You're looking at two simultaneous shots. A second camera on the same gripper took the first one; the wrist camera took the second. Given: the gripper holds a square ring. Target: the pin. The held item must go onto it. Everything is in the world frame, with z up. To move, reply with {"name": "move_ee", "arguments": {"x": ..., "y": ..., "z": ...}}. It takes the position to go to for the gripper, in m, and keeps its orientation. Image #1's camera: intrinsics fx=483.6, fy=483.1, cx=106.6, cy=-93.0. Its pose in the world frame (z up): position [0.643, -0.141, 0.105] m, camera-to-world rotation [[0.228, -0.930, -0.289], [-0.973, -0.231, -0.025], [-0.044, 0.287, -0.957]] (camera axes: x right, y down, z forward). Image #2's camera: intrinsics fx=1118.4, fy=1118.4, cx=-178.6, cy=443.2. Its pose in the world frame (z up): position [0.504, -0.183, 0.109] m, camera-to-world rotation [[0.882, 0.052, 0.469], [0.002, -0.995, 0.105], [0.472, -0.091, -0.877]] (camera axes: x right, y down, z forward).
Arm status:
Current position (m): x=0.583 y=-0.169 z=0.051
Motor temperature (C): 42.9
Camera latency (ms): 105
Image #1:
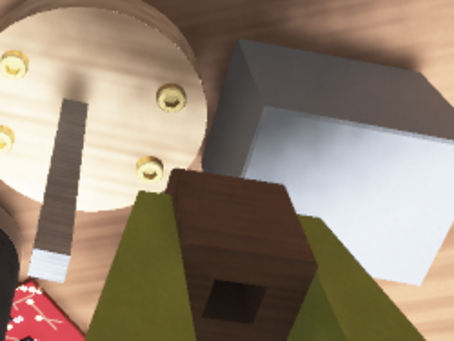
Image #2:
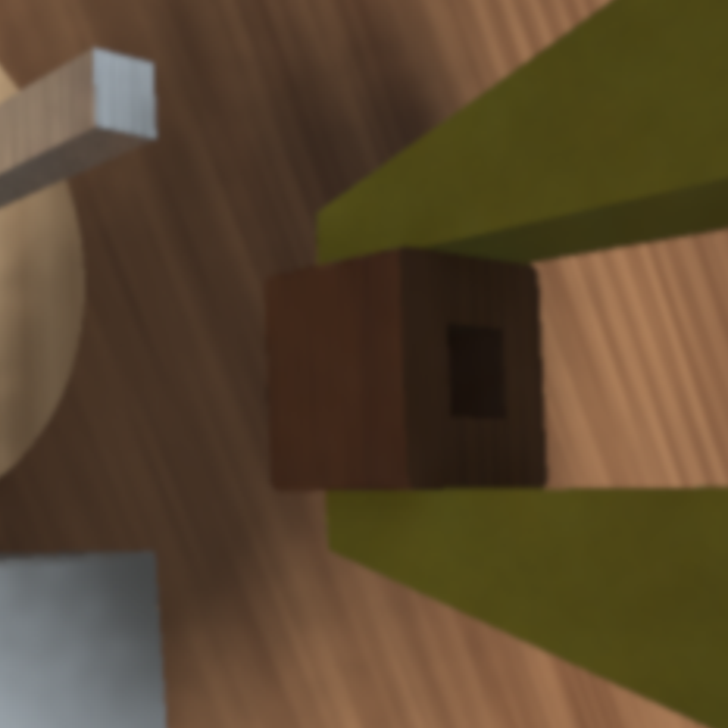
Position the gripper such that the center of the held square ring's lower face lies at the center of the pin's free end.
{"name": "move_ee", "arguments": {"x": 0.563, "y": -0.147, "z": 0.048}}
